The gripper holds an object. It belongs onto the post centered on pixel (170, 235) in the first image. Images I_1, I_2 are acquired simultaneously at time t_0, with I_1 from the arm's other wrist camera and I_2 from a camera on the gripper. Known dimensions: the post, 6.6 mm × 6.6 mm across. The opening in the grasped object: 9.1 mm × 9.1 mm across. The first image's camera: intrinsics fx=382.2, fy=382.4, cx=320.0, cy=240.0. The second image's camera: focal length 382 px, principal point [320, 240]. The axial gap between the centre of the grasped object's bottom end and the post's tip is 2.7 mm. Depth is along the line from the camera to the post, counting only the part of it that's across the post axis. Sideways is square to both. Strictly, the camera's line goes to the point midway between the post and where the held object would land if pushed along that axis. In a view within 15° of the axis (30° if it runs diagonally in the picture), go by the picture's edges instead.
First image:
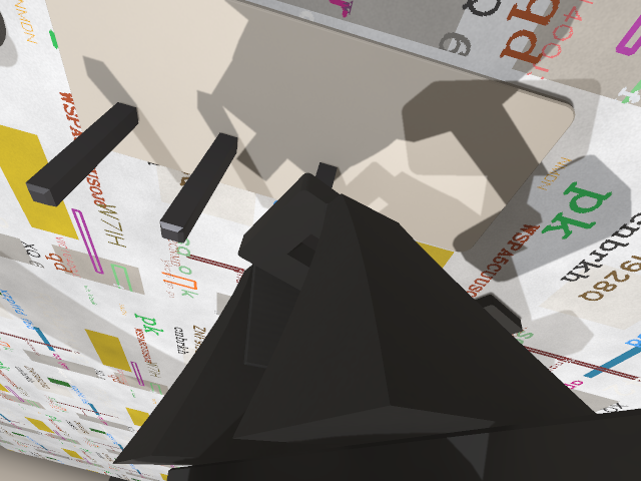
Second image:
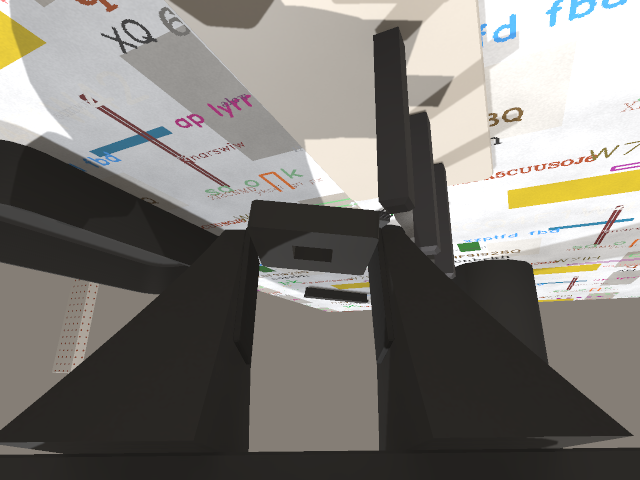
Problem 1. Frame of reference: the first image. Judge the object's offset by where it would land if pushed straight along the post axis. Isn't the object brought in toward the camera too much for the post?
Yes
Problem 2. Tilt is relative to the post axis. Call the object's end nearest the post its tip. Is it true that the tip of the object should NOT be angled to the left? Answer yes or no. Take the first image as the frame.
yes
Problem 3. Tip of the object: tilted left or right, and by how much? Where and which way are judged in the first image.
Left by 4°
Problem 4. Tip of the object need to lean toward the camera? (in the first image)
Yes
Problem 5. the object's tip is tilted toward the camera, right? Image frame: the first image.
no
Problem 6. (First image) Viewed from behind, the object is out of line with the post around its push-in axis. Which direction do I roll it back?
Counterclockwise
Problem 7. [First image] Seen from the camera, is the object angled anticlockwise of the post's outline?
No
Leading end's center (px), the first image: [317, 235]
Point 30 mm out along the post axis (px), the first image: [111, 329]
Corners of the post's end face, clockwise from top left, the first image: [162, 227], [177, 232], [178, 242], [163, 238]
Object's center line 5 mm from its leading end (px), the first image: [315, 250]
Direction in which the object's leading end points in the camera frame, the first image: [0.09, -0.71, 0.70]
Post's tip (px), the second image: [428, 253]
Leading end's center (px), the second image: [315, 229]
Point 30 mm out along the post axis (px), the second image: [435, 356]
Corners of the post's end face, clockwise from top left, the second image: [419, 252], [434, 250], [436, 254], [422, 255]
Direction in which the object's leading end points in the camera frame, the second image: [0.09, -0.93, 0.37]
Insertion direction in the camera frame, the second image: [0.02, -0.95, 0.31]
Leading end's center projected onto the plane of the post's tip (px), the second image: [315, 219]
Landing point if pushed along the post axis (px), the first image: [319, 227]
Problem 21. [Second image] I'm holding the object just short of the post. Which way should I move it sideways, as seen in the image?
Right.
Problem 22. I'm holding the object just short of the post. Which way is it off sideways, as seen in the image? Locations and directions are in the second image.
Left.
